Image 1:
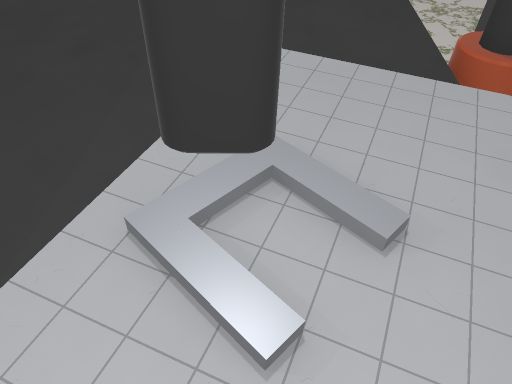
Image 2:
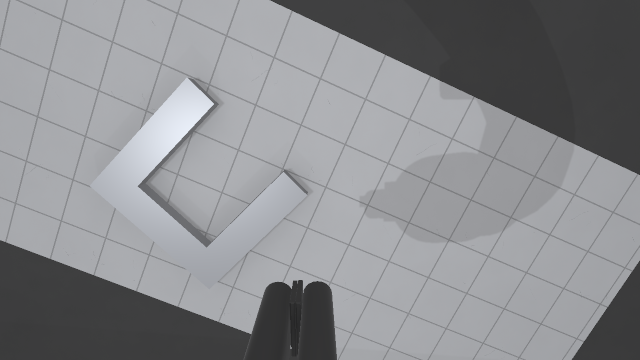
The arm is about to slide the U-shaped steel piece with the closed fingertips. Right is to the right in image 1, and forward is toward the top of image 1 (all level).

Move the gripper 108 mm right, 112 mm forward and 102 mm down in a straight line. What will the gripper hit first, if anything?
Nothing
